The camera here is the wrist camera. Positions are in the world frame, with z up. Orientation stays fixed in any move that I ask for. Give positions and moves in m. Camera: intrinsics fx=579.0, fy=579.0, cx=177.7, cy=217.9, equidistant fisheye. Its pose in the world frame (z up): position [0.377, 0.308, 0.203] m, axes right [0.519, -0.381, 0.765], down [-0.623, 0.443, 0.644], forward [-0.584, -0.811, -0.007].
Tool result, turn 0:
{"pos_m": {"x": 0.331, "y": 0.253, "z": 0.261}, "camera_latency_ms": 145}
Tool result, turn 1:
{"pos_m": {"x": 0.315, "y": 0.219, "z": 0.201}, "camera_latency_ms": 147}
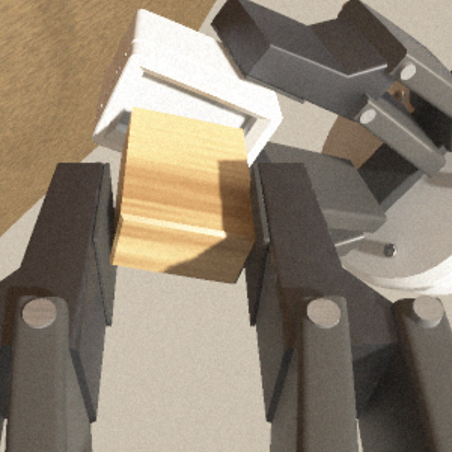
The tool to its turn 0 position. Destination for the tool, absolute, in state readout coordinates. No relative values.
{"x": 0.331, "y": 0.253, "z": 0.261}
